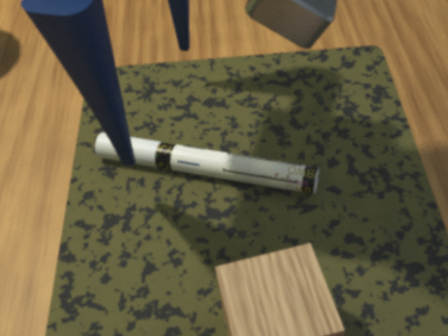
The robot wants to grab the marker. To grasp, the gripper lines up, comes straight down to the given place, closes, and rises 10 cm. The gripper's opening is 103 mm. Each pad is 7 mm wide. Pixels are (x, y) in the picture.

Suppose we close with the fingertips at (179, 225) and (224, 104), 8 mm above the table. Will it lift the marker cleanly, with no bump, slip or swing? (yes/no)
yes
